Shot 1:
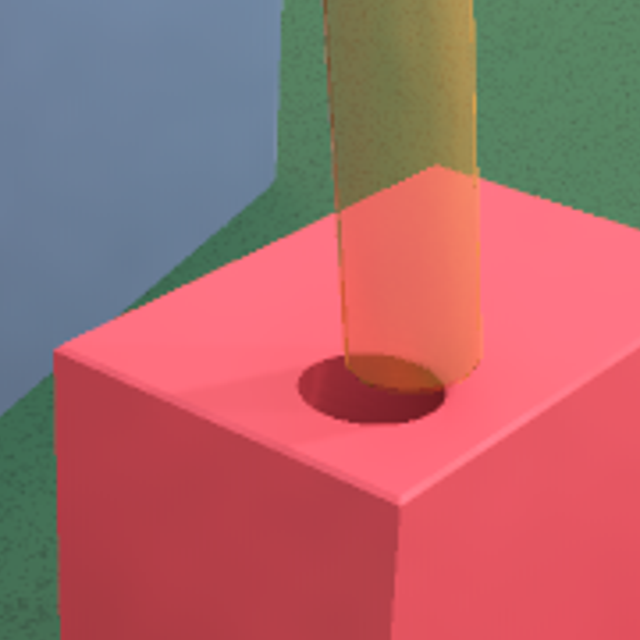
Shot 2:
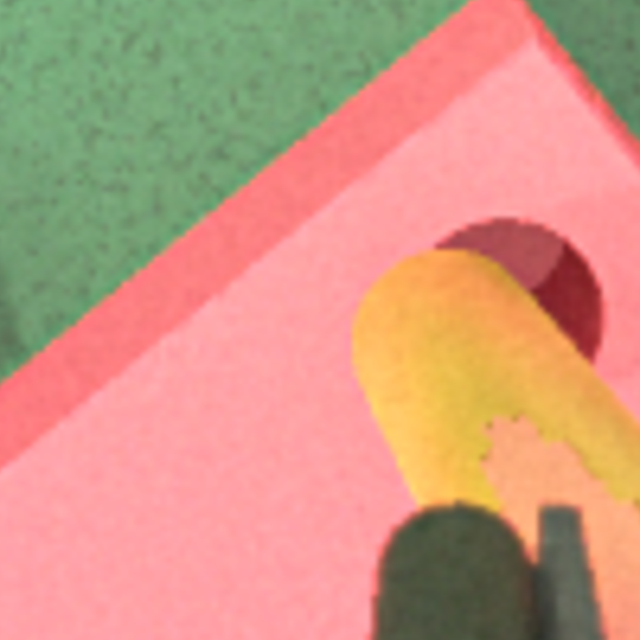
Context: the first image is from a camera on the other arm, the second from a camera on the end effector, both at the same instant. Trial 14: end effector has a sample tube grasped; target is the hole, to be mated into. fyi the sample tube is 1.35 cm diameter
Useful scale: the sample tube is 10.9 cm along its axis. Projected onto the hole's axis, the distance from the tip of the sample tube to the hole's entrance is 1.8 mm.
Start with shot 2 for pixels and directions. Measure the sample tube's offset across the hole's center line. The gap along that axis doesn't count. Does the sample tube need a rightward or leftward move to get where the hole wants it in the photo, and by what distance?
Rightward, 4.4 mm
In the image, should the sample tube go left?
No
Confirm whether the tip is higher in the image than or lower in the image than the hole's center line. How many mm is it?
1.2 mm lower
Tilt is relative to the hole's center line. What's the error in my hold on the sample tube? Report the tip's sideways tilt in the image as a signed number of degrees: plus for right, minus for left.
-6°
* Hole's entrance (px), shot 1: (371, 388)
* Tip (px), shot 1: (413, 363)
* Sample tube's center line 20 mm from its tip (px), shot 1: (405, 177)
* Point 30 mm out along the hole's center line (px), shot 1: (389, 100)
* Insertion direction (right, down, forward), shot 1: [-0.02, 0.88, 0.47]
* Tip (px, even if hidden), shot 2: (443, 339)
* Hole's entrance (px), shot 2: (504, 318)
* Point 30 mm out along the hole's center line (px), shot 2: (521, 400)
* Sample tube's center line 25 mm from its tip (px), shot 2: (490, 412)
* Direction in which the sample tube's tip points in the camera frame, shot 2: [-0.17, -0.11, 0.98]
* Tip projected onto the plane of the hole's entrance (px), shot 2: (443, 335)
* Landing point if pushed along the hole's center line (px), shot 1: (412, 379)
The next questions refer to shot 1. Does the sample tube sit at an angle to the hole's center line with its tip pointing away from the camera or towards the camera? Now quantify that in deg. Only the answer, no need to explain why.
1° away
